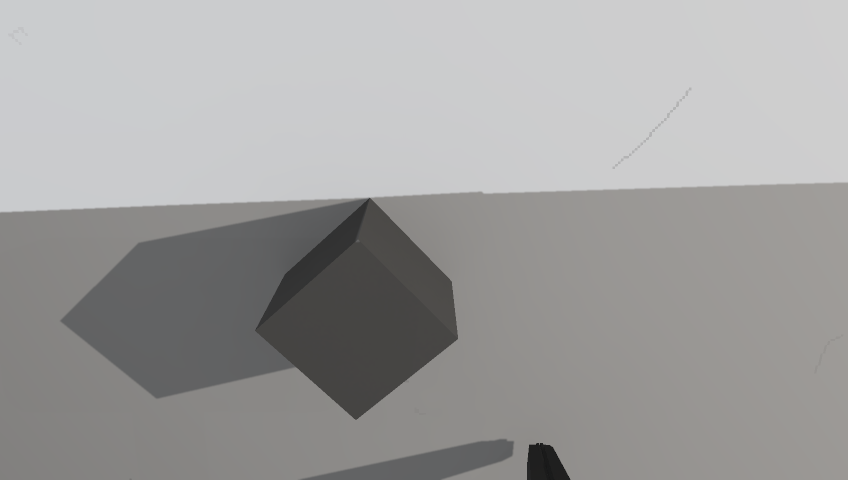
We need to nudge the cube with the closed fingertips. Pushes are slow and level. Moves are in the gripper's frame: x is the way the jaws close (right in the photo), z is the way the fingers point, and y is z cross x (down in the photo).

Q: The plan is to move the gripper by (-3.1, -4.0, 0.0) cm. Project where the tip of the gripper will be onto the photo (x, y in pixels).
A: (412, 298)

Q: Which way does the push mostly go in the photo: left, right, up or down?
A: up

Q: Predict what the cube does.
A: It slides, and turns counterclockwise by about 15° (seen from above).

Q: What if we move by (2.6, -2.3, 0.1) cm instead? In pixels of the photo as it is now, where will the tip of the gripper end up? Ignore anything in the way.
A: (660, 369)

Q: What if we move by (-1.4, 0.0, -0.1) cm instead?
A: (481, 454)
